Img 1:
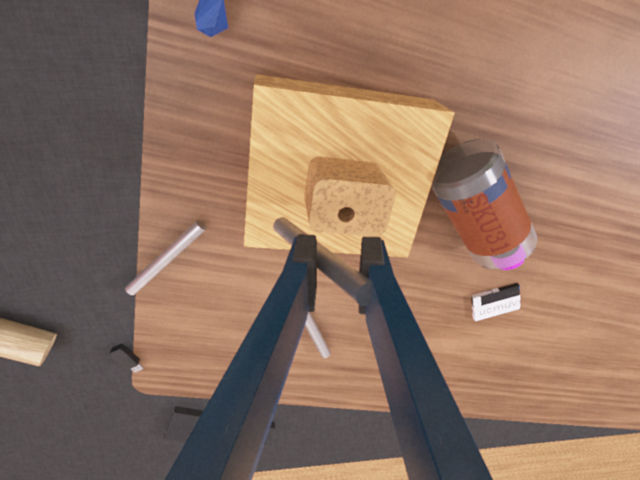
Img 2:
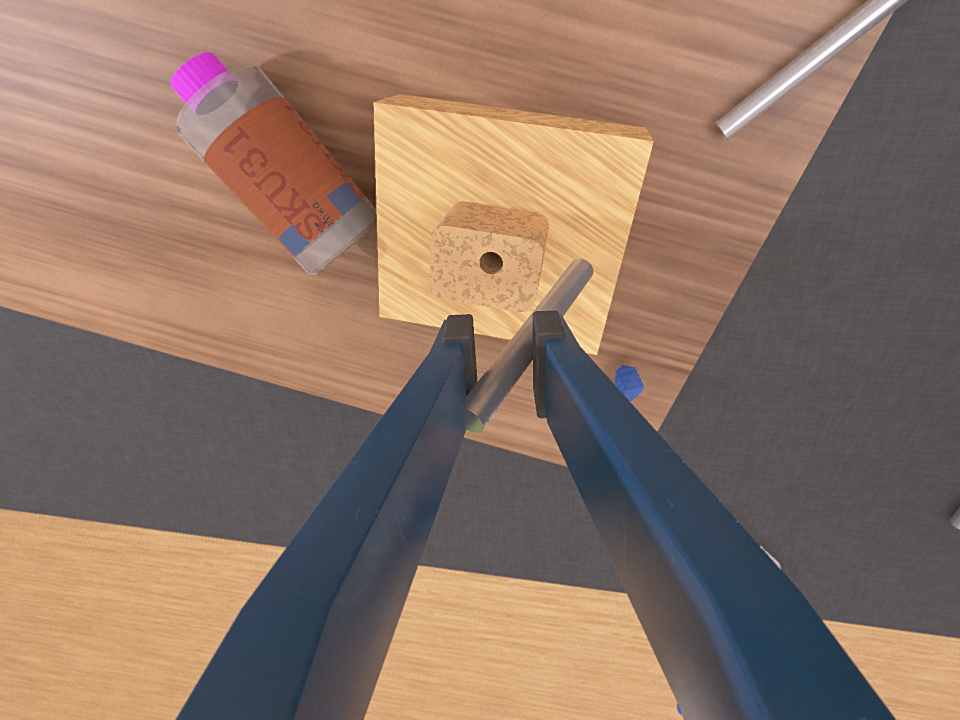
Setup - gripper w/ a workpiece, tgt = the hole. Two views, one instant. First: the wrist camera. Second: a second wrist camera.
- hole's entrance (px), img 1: (346, 214)
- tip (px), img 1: (281, 225)
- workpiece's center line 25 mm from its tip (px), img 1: (303, 243)
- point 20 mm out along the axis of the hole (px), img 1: (353, 235)
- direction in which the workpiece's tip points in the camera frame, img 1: [-0.45, -0.33, 0.83]
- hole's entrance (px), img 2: (491, 263)
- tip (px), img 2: (581, 269)
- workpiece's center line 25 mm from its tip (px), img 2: (550, 310)
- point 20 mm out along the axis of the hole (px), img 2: (481, 286)
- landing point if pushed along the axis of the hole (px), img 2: (582, 262)
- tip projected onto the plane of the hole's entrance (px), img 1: (281, 219)
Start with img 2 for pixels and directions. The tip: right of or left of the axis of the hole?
right
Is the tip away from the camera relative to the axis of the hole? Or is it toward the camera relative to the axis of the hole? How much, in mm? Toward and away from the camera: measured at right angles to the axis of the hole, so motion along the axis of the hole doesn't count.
7.8 mm toward
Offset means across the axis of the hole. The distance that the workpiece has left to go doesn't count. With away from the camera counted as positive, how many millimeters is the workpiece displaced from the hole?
-7.8 mm
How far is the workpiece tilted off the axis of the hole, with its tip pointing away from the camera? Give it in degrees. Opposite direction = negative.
-14.4
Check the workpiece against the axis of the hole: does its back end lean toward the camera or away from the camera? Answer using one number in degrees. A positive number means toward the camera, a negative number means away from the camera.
-14.4
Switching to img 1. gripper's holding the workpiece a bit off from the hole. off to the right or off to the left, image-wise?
to the left
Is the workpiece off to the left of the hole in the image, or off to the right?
It's off to the left.
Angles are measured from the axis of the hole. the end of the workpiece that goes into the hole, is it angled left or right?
left
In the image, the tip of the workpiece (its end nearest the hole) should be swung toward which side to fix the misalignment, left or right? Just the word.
right
